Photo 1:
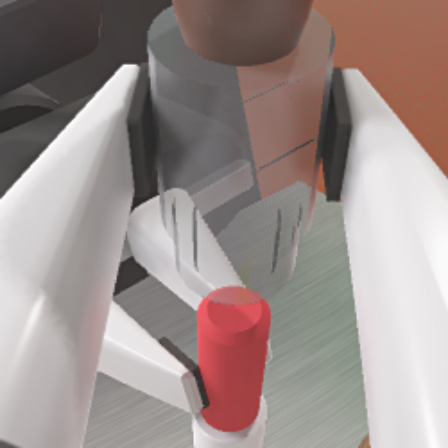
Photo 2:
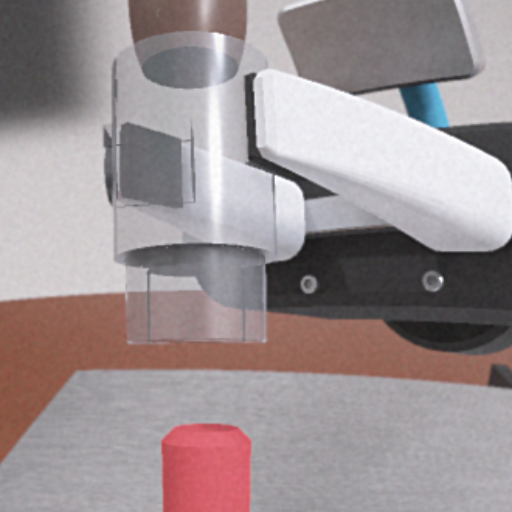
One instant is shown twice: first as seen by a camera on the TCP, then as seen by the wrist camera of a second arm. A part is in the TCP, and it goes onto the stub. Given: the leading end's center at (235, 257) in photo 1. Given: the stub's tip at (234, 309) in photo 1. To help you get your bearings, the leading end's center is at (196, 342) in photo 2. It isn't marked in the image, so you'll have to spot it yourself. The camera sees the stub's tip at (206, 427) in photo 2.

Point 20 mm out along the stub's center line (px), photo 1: (236, 246)
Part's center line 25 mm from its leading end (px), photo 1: (238, 158)
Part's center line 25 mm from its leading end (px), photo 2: (193, 190)
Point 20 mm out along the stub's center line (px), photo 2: (204, 306)
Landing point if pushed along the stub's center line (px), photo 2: (197, 429)
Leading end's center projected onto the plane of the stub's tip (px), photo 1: (233, 300)
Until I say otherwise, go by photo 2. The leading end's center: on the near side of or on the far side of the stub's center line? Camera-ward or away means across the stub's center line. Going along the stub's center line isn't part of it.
Near side
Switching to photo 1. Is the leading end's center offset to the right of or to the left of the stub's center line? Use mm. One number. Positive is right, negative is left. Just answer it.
-0.2
